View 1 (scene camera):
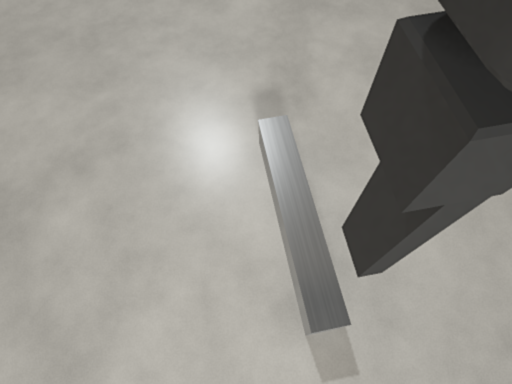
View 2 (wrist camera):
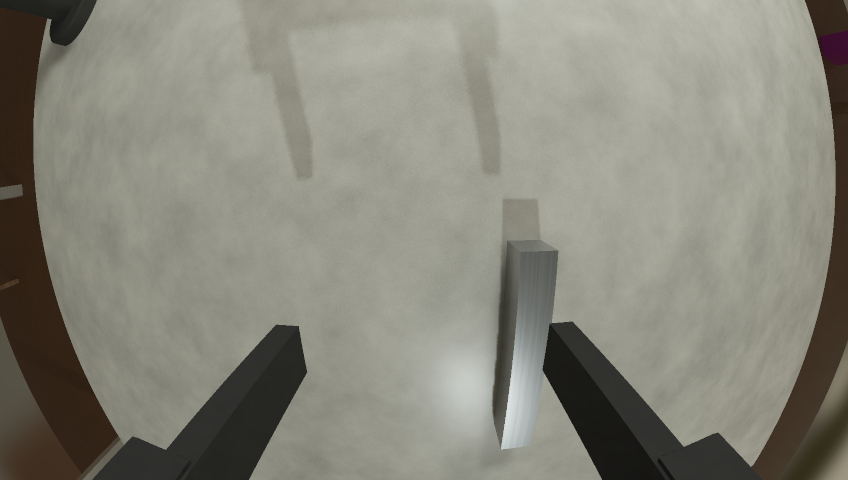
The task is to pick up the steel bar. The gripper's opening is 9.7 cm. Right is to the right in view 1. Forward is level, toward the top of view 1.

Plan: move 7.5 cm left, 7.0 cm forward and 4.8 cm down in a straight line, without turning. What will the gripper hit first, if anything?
Nothing
